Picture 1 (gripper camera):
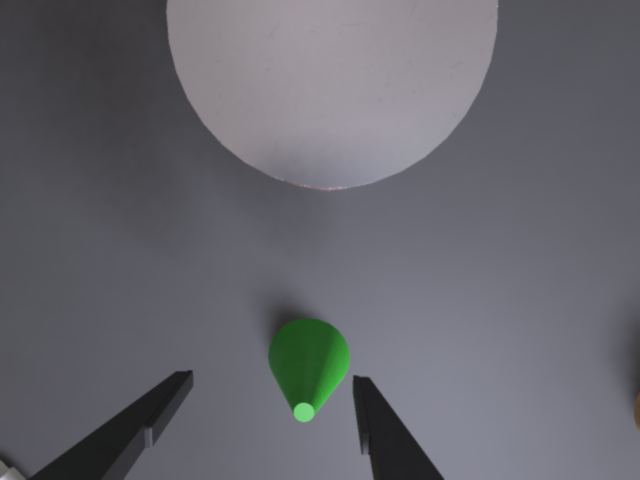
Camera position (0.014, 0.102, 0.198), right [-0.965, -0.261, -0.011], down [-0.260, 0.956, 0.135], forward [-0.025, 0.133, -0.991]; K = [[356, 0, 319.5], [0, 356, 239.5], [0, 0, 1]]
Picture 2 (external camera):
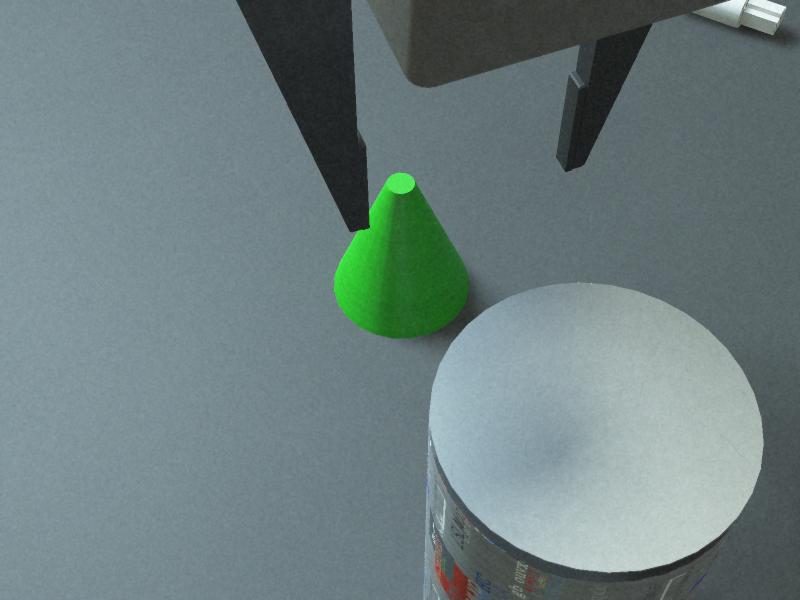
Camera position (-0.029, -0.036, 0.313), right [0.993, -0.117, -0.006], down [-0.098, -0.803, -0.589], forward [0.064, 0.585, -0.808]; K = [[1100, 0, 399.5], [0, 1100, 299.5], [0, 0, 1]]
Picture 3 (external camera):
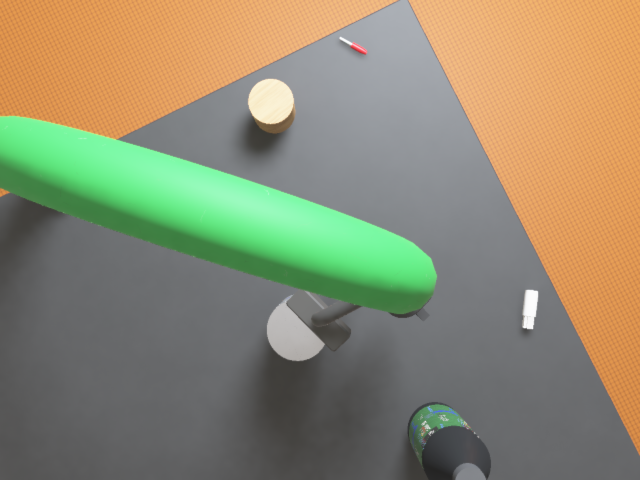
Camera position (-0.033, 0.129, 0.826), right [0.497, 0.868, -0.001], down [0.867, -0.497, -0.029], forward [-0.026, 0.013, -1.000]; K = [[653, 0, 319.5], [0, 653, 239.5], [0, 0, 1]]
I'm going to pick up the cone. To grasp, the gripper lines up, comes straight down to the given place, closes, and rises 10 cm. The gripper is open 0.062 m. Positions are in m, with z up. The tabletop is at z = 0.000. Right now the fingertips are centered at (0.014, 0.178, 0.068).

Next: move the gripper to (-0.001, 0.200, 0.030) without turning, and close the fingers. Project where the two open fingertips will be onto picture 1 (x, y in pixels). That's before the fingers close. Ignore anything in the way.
(239, 385) and (362, 389)

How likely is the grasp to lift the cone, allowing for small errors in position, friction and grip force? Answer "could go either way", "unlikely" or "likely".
likely

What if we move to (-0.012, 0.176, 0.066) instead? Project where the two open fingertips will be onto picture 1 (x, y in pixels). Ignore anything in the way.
(259, 387) and (415, 392)

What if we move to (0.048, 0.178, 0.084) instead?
(80, 377) and (260, 382)

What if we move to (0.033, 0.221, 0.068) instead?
(124, 463) and (277, 468)

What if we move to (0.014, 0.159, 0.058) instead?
(212, 324) and (362, 329)

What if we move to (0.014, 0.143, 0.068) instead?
(213, 294) and (377, 298)

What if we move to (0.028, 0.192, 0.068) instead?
(149, 401) and (306, 406)

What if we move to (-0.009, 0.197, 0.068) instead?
(238, 435) and (393, 440)
